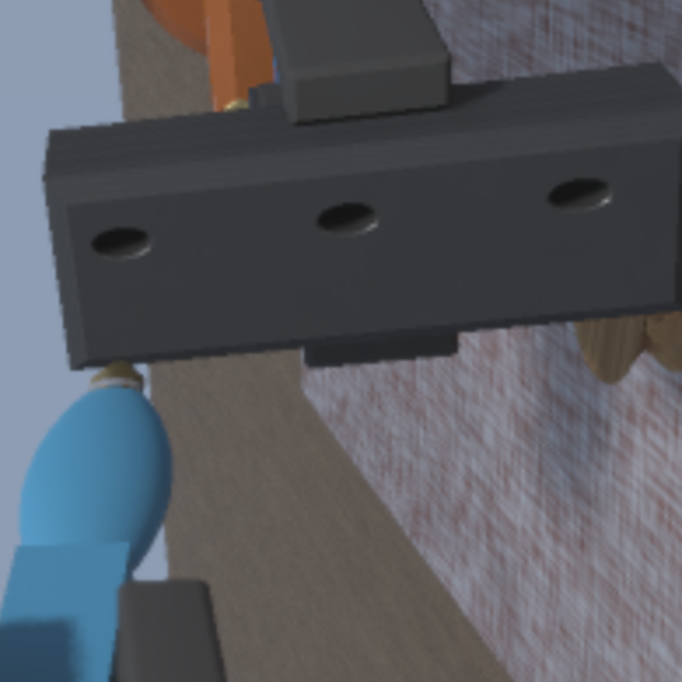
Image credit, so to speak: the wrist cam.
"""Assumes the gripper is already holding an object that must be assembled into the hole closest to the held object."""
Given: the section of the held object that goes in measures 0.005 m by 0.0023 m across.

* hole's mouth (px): (121, 243)
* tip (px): (120, 365)
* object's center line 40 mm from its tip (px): (68, 632)
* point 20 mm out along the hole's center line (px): (119, 334)
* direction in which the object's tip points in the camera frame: [0.13, -0.50, 0.86]
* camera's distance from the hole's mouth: 16.8 cm
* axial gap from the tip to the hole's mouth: 16.2 mm
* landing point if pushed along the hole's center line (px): (121, 290)
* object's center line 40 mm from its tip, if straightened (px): (115, 626)

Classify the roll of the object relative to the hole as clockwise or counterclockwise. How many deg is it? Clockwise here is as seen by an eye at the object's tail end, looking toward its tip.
clockwise, 1°

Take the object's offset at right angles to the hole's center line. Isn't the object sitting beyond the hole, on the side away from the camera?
Yes

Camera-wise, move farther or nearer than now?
Nearer
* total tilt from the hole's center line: 5°
